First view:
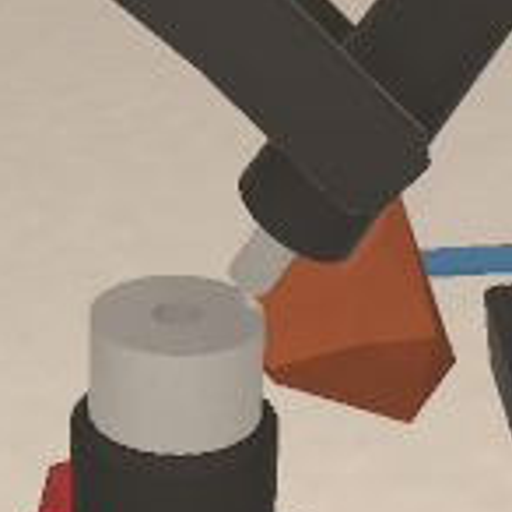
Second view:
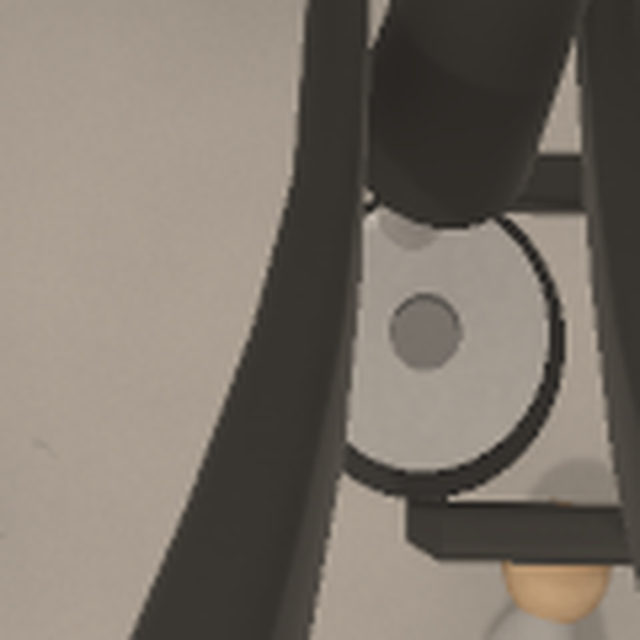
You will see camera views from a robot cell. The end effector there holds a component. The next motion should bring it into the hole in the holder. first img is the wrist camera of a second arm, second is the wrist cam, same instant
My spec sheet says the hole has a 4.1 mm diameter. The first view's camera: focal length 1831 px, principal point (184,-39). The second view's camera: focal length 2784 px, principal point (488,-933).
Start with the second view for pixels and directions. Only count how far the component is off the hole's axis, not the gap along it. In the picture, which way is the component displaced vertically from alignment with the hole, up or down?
Up
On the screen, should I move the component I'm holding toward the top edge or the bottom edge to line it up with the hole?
bottom
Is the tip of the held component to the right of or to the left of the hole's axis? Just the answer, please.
Left
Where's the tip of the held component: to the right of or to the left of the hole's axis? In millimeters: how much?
1.0 mm left
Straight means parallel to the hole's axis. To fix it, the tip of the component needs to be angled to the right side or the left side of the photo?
It needs to be angled to the right side.
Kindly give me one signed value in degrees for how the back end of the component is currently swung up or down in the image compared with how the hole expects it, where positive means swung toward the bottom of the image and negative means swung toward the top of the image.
-28.4°
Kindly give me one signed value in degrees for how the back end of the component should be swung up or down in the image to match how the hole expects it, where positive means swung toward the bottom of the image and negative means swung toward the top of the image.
+28.4°
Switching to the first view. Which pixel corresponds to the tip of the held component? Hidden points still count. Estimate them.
(247,279)
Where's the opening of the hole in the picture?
(177,313)
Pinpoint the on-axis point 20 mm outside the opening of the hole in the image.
(182,81)
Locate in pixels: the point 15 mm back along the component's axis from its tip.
(345,147)
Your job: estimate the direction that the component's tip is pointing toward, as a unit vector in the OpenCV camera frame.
[-0.50, 0.76, 0.41]
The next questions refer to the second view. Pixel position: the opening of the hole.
(425,331)
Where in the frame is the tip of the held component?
(409,221)
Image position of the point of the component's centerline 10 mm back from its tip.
(447,116)
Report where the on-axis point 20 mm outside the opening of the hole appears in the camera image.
(428,310)
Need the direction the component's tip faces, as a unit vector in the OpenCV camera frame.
[-0.23, 0.81, 0.54]
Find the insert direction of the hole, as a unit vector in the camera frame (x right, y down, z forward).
[-0.03, 0.46, 0.89]
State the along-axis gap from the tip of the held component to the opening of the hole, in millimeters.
2.6
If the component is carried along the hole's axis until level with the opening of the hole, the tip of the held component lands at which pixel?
(409,225)
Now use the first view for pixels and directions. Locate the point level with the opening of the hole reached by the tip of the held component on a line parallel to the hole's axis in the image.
(246,308)
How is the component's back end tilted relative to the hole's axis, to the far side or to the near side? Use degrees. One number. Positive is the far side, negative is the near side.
-11.4
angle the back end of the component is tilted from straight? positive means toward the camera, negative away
+11.4°
